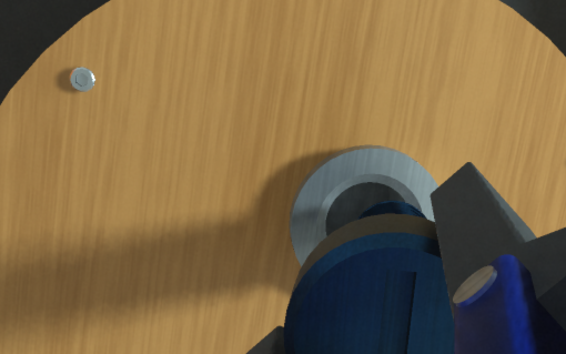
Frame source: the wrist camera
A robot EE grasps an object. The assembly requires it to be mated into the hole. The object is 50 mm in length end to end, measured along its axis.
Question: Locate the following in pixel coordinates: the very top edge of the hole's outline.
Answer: [370, 184]
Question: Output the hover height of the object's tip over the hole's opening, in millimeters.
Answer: 4.4 mm
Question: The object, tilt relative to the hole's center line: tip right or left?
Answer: right
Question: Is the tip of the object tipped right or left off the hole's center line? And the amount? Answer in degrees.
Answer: right, 10 deg
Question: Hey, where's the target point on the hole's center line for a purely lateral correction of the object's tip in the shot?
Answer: [374, 233]
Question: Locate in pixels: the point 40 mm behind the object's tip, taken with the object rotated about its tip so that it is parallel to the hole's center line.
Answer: [441, 309]
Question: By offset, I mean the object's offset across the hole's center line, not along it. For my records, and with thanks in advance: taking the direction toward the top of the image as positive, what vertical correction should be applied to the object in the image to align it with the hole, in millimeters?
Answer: +1.3 mm
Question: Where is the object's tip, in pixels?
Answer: [392, 239]
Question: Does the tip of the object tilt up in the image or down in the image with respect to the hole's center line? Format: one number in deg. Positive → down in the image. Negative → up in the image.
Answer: -1
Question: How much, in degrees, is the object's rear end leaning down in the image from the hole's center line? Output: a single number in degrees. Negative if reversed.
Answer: 1
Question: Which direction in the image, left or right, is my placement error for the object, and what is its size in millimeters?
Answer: Right, 3.5 mm
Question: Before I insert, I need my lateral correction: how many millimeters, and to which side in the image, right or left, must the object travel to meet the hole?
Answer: 3.5 mm, left
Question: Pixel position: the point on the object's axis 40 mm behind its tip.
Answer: [393, 316]
